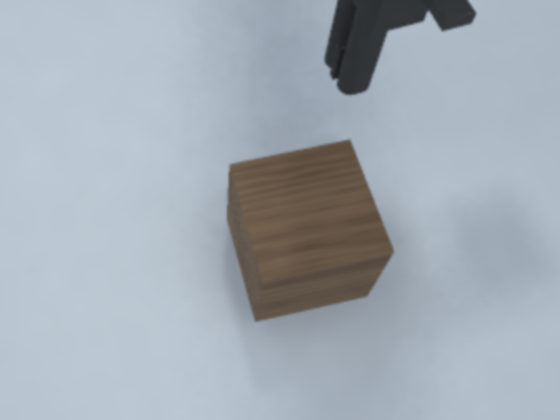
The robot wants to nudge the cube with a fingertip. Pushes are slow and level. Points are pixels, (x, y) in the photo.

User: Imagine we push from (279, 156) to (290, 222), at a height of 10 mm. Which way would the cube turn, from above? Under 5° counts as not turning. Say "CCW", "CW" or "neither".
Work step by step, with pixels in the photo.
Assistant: In the photo, it goes mostly down.
The center of mass is at (301, 233). Projected to the push's height, it's at (296, 248).
The push's line passes through the center of mass.
Pushing down, through the center of mass, slides it with almost no turn.
Answer: neither
